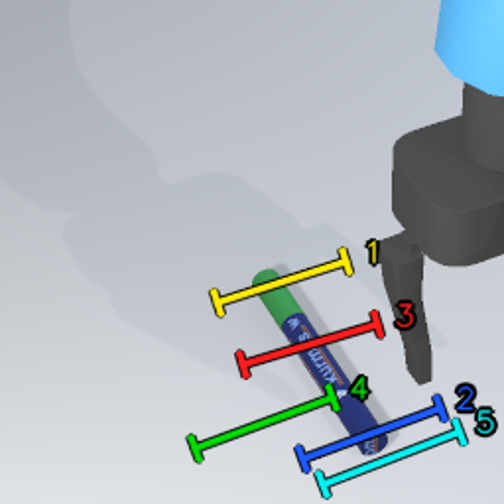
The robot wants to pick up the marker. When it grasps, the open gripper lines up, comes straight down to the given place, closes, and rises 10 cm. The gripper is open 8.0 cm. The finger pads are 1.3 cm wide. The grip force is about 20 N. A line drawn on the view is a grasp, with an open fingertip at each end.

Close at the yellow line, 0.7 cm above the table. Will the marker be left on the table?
No.
